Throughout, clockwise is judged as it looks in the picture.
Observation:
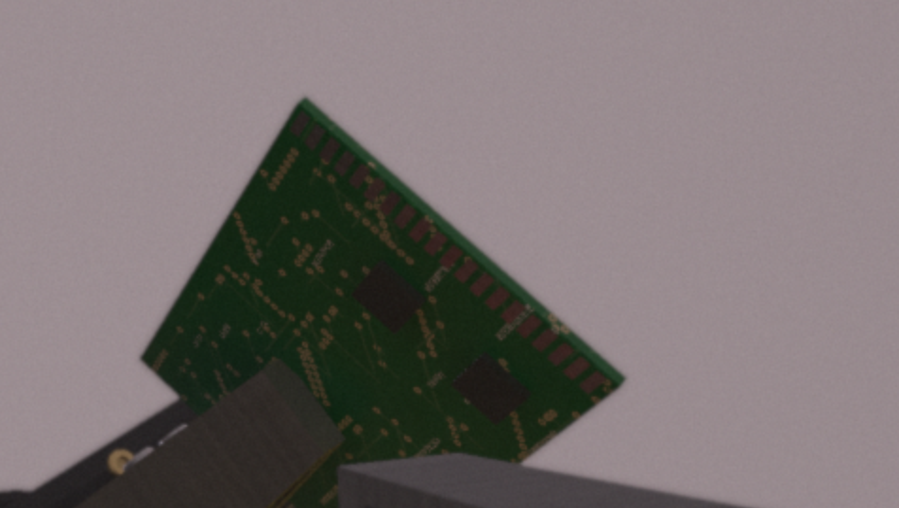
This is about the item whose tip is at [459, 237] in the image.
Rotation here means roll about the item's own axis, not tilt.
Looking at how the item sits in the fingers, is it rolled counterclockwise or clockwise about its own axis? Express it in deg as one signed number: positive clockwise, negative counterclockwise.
-11
